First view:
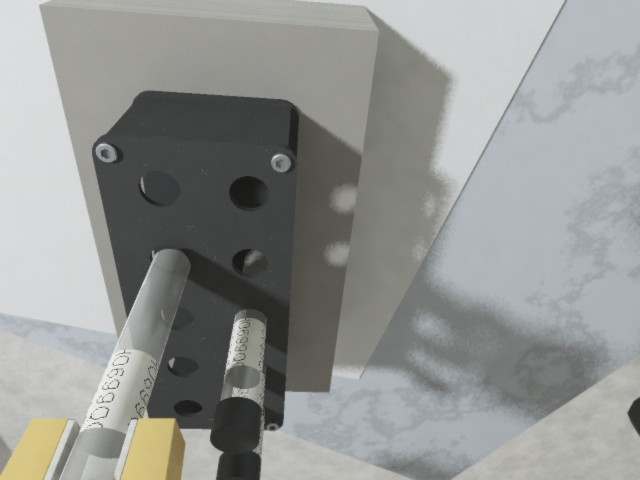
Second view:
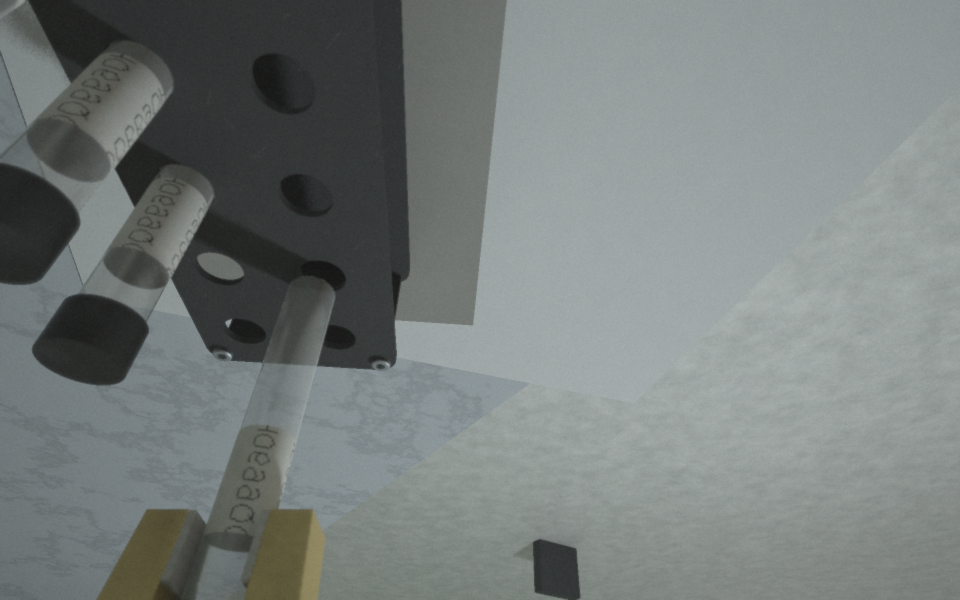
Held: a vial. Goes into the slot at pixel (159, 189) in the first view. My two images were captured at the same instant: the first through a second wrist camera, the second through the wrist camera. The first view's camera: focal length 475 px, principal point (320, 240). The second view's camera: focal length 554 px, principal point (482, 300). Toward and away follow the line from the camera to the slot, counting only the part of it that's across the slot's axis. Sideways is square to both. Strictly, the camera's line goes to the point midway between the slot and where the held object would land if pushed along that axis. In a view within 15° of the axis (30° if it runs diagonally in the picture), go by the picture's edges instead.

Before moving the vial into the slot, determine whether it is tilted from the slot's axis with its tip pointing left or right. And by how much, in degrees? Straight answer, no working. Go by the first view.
0 deg
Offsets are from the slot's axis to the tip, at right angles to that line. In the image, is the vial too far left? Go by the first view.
No
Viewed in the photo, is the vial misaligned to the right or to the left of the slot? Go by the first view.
Right
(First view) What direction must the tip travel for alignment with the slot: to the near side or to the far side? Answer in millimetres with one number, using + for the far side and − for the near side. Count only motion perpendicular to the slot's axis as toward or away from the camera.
-25.3
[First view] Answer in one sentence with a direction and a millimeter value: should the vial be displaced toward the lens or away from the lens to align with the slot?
It should be displaced 25.3 mm toward the lens.
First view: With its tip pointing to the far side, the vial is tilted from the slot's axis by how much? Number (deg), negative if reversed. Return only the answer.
0
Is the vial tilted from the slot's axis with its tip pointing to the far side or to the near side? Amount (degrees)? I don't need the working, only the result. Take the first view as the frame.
0 deg
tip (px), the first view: (172, 262)
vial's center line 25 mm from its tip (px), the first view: (155, 308)
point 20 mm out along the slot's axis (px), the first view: (143, 220)
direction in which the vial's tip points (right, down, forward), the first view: [-0.03, -0.58, 0.82]
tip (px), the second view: (313, 289)
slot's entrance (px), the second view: (335, 337)
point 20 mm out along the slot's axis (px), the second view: (322, 387)
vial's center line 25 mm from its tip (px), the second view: (292, 357)
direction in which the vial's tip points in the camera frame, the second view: [0.03, -0.76, 0.66]
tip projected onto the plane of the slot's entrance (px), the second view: (315, 280)
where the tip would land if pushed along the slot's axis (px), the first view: (174, 256)
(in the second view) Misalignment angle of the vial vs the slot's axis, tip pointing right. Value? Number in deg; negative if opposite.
0
